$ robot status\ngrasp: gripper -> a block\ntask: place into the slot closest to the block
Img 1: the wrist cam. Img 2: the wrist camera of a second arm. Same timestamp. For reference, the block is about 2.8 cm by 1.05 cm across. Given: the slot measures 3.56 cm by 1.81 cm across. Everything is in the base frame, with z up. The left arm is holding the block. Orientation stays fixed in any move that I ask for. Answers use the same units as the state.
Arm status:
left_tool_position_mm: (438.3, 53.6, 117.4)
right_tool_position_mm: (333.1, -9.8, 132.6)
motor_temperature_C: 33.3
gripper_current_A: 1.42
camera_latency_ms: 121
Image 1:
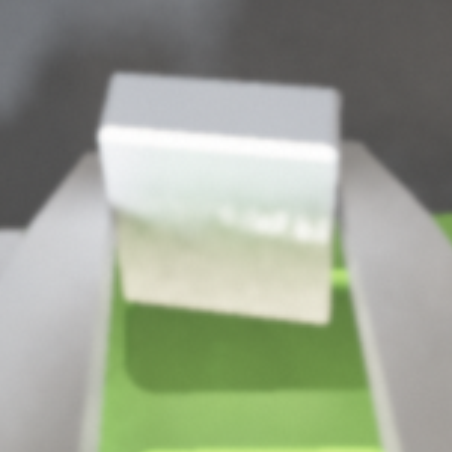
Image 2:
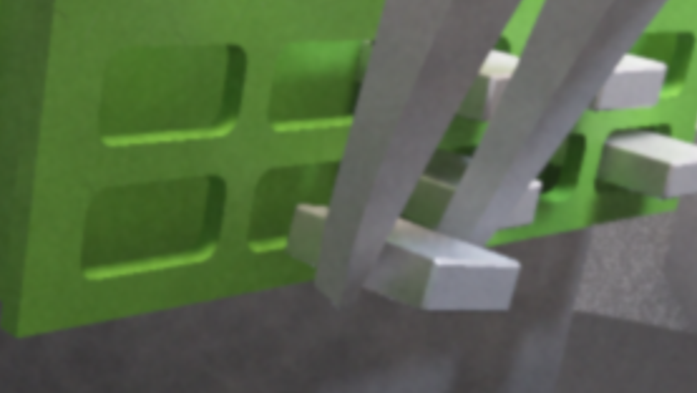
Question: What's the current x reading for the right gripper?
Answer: 333.1 mm
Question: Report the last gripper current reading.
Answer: 1.42 A
